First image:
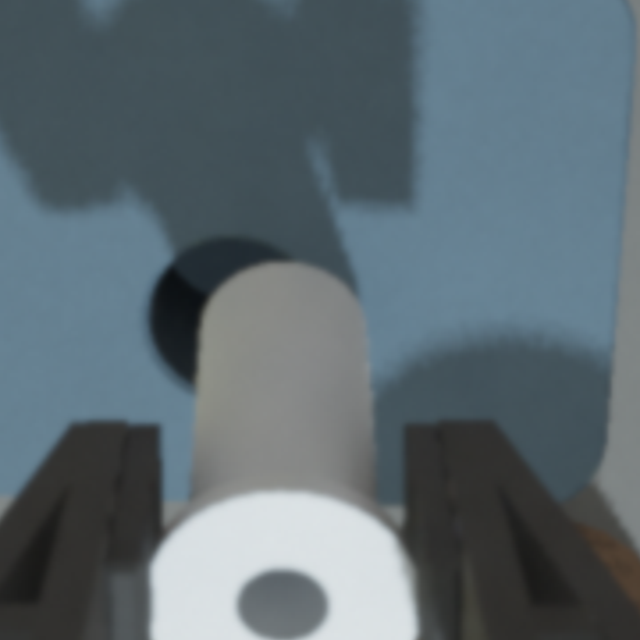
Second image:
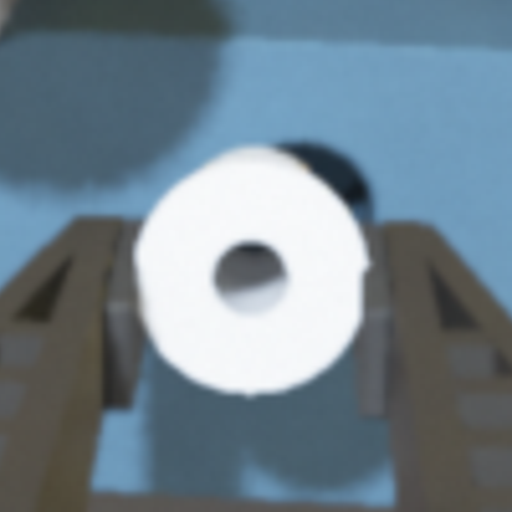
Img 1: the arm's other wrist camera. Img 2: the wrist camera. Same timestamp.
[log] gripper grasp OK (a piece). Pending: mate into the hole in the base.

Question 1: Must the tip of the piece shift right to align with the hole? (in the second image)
Yes
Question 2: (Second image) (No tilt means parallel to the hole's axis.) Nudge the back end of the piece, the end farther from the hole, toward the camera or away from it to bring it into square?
Away from it
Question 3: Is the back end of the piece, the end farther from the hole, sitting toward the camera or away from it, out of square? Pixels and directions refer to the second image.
Toward the camera
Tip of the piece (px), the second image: [254, 219]
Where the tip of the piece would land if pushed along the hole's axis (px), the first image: [283, 322]
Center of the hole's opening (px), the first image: [230, 319]
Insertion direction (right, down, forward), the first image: [0.03, -0.27, 0.96]
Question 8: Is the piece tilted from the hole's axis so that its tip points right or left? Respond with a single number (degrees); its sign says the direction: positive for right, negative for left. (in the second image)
0
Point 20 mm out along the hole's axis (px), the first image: [223, 429]
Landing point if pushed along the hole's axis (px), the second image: [255, 210]
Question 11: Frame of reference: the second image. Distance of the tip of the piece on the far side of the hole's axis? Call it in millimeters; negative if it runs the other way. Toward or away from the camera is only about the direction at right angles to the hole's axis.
0
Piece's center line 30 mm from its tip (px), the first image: [282, 596]
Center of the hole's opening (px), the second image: [301, 214]
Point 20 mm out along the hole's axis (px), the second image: [301, 294]
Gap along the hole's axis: 2 mm
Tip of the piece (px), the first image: [283, 334]
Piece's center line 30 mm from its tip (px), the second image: [250, 276]
